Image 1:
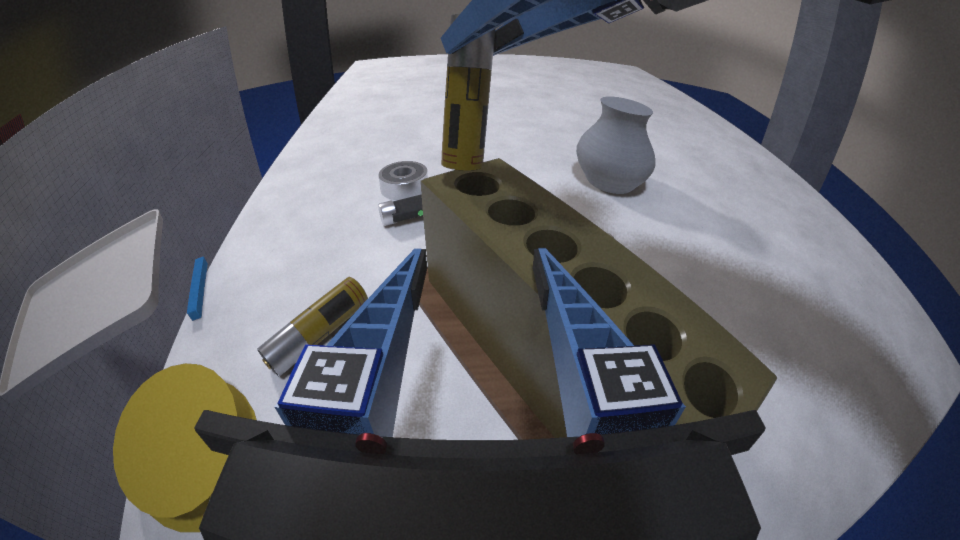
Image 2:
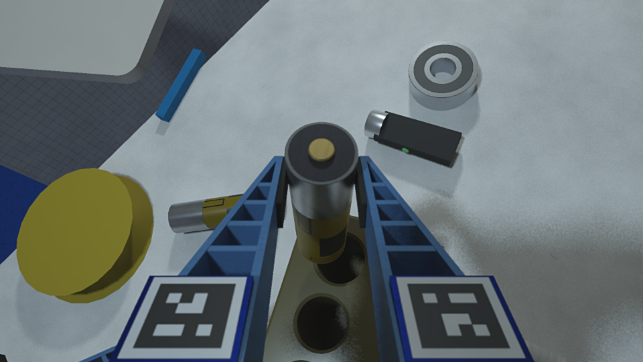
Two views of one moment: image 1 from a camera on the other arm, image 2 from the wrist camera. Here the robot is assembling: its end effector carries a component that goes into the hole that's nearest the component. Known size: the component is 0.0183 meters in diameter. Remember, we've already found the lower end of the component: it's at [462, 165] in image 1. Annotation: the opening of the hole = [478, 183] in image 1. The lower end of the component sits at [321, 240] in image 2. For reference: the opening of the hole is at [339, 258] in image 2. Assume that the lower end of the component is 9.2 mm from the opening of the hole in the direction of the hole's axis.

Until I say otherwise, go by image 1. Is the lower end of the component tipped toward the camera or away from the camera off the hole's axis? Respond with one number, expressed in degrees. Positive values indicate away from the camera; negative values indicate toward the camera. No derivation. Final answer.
-13
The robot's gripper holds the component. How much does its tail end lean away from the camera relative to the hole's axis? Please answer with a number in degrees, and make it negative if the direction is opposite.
13
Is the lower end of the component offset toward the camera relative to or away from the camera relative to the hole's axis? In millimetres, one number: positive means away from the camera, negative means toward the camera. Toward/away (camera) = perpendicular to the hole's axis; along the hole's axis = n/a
-0.7
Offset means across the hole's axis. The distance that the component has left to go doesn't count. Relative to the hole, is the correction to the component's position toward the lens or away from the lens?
Away from the lens
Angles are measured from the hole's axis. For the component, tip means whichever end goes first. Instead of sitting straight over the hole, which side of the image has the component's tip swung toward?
Left
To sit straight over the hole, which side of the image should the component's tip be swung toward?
Right
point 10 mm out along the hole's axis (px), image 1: [478, 163]
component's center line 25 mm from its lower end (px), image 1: [466, 109]
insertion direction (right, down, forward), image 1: [-0.03, 0.73, 0.68]
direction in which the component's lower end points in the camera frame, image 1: [-0.08, 0.87, 0.49]
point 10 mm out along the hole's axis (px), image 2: [334, 253]
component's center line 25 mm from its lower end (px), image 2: [321, 215]
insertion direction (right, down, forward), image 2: [0.22, 0.36, 0.91]
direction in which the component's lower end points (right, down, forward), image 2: [0.00, 0.46, 0.89]
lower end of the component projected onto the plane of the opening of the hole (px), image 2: [326, 246]
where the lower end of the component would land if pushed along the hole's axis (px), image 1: [462, 183]
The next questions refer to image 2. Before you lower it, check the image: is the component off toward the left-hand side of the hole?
Yes
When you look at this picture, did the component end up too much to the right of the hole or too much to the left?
left
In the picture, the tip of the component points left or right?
left
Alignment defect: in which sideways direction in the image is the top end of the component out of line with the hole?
Right
